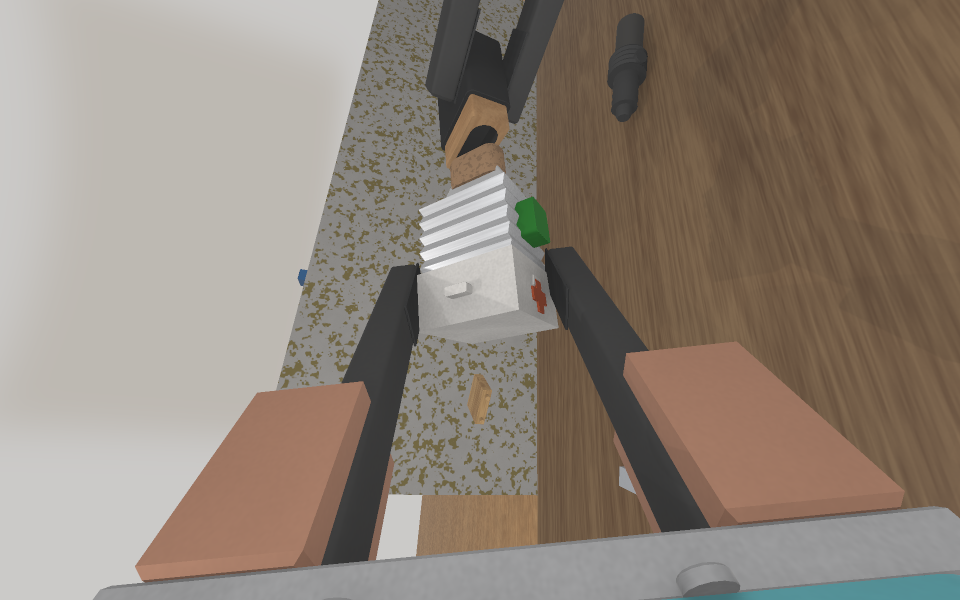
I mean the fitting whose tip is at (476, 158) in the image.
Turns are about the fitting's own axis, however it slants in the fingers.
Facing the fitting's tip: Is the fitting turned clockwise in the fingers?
yes
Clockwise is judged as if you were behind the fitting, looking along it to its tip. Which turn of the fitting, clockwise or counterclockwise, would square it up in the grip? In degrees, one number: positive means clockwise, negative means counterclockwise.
28
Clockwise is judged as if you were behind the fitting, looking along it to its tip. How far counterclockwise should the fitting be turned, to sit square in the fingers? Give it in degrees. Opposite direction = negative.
-28
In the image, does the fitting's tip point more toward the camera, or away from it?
away
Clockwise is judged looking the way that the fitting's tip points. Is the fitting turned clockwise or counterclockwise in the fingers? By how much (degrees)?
28 degrees counterclockwise
